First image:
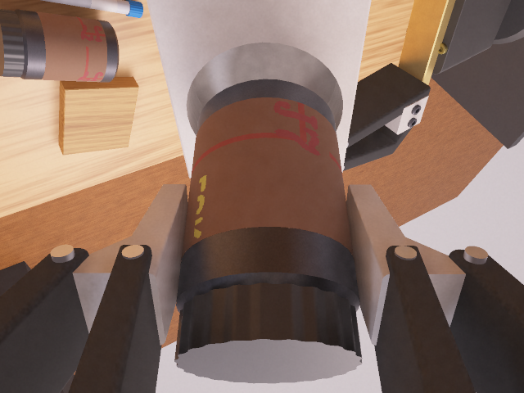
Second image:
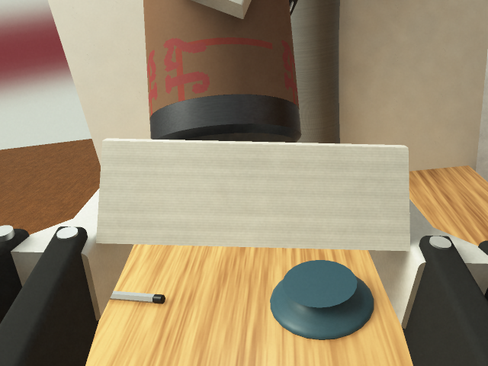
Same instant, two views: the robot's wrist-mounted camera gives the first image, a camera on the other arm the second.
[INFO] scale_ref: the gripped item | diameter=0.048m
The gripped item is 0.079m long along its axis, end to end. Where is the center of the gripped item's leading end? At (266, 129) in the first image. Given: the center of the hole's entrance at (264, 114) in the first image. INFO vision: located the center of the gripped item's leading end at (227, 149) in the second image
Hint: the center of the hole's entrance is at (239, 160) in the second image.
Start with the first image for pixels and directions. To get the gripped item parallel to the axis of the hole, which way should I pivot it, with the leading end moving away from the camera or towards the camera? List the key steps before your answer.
Leading end at (266, 129)
50 mm back along its center line: (267, 258)
If it were straight, that would be at (266, 248)
The difference has a component of 9.8 px away from the camera
At about 1.93 px/mm, that's 9.8 / 1.93 = 5.1 mm
Its back end leans asin(5.1 / 50) = 6° that way, so its leading end points towards the camera
So: Away

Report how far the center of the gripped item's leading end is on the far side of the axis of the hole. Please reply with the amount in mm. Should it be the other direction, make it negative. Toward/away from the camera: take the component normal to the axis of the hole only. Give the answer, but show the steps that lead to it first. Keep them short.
The first image: leading end at (266, 129), hole at (264, 114)
The second image: leading end at (227, 149), hole at (239, 160)
Let g be the gap along the axis, d the offset away from the first image's camera, and s the offset to the right in the first image
s ≈ 0.5 mm
In the first image it looks 5.2 mm out along the axis: 0.62 g + 0.78 d = 5.2
In the second image it looks 3.6 mm out along the axis: 0.99 g - 0.01 d + 0.16 s = 3.6
Solving: g = 3.6 mm, d = 3.8 mm
So: 3.8
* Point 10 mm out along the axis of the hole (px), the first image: (264, 133)
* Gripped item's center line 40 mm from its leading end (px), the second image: (218, 31)
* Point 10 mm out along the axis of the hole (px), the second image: (239, 130)
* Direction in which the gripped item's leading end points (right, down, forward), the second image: [0.08, 0.99, -0.10]
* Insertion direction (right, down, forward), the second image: [-0.02, 0.99, -0.10]
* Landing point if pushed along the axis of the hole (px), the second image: (227, 160)
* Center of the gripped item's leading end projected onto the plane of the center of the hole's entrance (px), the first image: (266, 122)

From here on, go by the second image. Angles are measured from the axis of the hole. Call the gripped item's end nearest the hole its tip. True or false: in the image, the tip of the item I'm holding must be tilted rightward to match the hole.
False

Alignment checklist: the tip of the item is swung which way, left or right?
right
